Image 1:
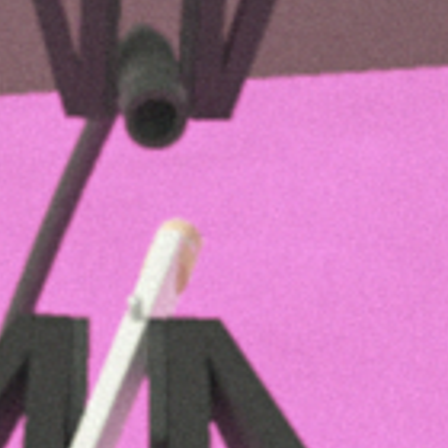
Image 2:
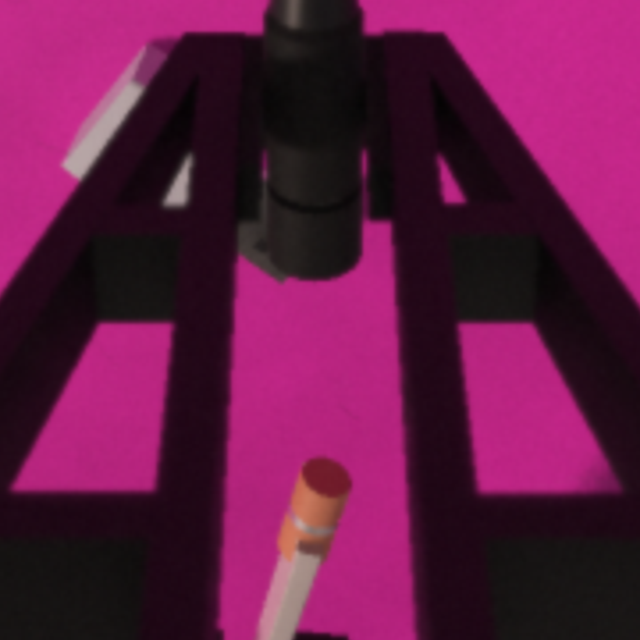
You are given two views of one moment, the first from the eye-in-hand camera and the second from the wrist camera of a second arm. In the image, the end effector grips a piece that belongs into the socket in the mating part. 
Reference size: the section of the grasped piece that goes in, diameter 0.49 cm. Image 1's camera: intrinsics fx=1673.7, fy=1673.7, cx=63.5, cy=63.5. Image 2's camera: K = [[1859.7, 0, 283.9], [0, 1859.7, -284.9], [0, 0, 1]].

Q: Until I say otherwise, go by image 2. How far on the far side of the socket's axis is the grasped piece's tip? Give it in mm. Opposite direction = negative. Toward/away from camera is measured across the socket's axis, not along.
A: 3
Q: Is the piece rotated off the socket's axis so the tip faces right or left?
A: Right
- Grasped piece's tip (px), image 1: (180, 239)
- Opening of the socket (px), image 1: (155, 120)
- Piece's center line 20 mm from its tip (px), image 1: (143, 327)
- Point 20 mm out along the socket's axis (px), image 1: (167, 186)
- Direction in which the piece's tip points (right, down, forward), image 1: [0.24, -0.32, 0.92]
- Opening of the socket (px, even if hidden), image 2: (315, 249)
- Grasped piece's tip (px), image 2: (326, 476)
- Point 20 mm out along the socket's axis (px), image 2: (315, 432)
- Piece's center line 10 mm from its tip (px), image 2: (300, 555)
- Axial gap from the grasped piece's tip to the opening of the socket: 28 mm
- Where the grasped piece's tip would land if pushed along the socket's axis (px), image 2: (326, 229)
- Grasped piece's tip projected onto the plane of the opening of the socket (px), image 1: (162, 140)
